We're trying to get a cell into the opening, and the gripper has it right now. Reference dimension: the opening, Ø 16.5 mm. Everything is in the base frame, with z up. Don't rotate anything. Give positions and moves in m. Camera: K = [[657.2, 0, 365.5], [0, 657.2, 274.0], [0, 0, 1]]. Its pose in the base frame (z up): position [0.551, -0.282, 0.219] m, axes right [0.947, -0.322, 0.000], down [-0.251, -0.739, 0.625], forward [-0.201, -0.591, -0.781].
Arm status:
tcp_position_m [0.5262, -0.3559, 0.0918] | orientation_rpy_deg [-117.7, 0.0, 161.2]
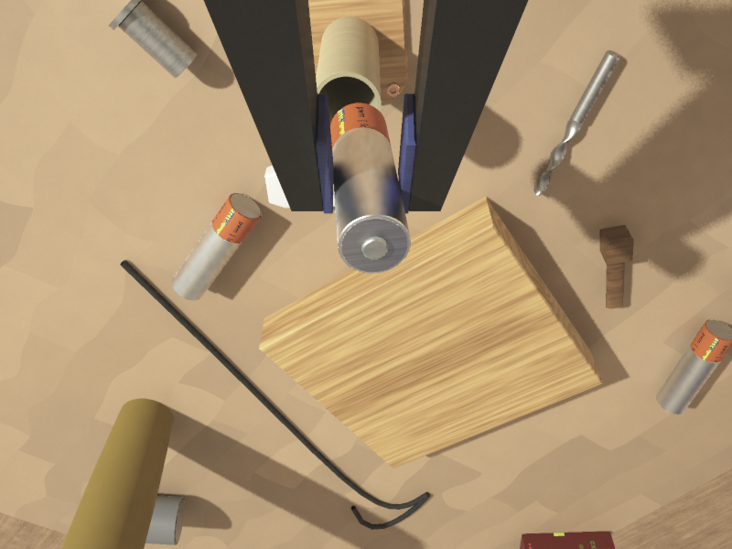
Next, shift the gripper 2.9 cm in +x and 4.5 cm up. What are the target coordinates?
[0.5552, -0.3559, 0.1368]
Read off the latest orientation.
[-117.7, 0.0, 161.2]
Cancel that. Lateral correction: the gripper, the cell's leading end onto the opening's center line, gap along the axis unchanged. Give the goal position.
[0.5226, -0.3562, 0.0918]
